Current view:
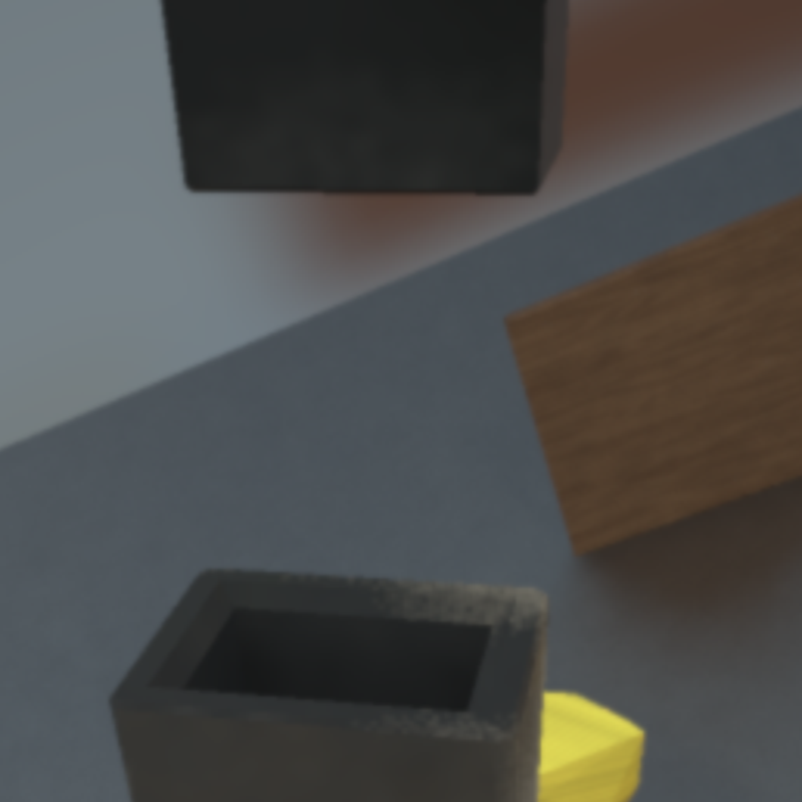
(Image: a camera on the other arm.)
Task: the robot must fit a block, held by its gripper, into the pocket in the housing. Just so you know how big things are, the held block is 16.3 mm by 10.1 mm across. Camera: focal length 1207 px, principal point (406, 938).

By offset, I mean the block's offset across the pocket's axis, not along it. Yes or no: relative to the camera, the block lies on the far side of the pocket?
No
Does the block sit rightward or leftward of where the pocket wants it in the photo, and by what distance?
Rightward, 3.6 mm
